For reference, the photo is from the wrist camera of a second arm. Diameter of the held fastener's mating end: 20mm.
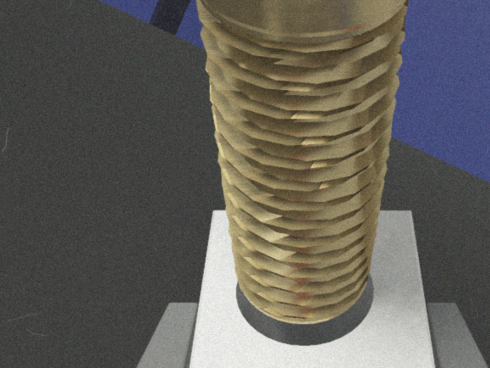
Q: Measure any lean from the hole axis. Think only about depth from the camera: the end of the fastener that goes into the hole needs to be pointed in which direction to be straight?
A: Toward the camera
